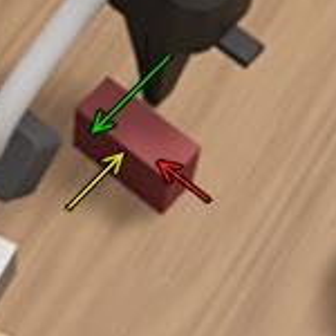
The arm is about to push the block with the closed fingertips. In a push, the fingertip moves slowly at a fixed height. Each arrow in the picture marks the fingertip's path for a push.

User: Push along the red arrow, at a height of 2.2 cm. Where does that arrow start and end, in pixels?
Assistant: From (208, 199) to (160, 163)

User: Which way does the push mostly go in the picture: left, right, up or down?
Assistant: left

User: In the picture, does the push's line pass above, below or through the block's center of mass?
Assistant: Through it

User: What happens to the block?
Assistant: It slides along with almost no turn.
